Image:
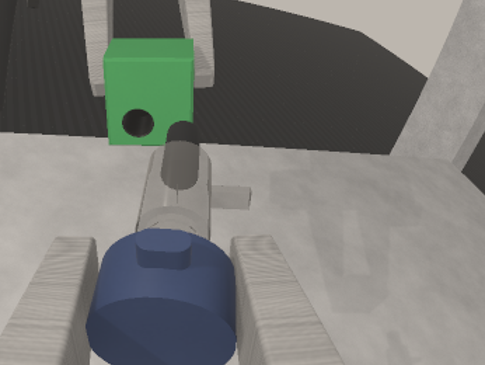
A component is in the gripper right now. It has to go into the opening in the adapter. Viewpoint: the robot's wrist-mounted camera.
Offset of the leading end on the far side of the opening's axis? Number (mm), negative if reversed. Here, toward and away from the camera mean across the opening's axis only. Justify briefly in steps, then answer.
Leading end at [183, 134], opening at [137, 123]
Gap along the axis ≈ 30.2 mm
Pushed straight in, it lands at [184, 87]
Its miss has a component of 40.9 px nearer to the camera
Scale that way ≈ 2.86 px/mm
Offset = 40.9 / 2.86 = 14.3 mm
=> -14.3
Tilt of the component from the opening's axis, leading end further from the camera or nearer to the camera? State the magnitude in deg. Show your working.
If it were straight, the component would be seen about 29° from end-on
It's seen about 32° from end-on
Its back end leans 32 - 29 = 3° further from the camera, so its leading end points nearer to the camera
=> 3° nearer
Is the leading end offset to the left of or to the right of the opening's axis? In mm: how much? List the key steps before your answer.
Leading end at [183, 134], opening at [137, 123]
Gap along the axis ≈ 30.2 mm
Pushed straight in, it lands at [184, 87]
Its miss has a component of 42.0 px to the right
Scale that way ≈ 3.17 px/mm
Offset = 42.0 / 3.17 = 13.2 mm
=> 13.2 mm right
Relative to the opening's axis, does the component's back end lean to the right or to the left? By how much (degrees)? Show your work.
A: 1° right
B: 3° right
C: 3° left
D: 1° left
Leading end at [183, 134]
50 mm back along its center line: [166, 290]
If it were straight, that would be at [181, 281]
The difference has a component of 13.9 px to the left
At about 5.99 px/mm, that's 13.9 / 5.99 = 2.3 mm
Its back end leans asin(2.3 / 50) = 3° that way, so its leading end points to the right
=> C
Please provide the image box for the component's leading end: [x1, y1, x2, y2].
[168, 120, 199, 147]
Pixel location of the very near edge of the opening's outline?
[139, 110]
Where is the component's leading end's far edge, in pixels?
[181, 147]
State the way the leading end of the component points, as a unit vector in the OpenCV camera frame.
[0.10, -0.56, 0.82]
